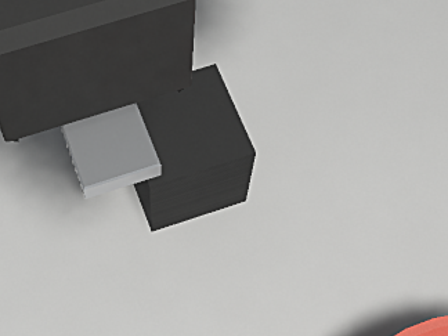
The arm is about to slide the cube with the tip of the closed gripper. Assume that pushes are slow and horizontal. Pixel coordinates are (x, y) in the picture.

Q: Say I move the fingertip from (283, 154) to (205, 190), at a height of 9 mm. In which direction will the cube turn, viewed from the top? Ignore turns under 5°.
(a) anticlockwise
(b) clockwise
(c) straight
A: b

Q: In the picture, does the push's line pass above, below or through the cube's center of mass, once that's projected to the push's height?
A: Below it
